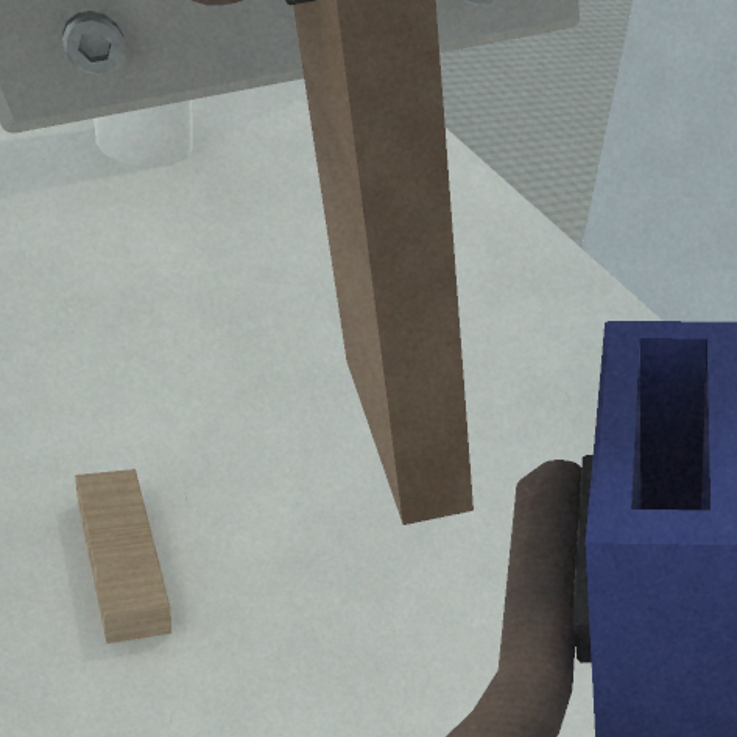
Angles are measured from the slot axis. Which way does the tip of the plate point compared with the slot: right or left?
Left
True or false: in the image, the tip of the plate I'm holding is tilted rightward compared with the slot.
False
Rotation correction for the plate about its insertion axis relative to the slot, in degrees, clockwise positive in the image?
+22
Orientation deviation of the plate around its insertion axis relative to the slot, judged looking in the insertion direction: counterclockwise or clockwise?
counterclockwise
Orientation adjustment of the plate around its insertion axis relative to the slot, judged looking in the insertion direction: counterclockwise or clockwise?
clockwise
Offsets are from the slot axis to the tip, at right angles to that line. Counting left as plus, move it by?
-18.0 mm
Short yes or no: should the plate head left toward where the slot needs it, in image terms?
No
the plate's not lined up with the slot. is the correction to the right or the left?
to the right
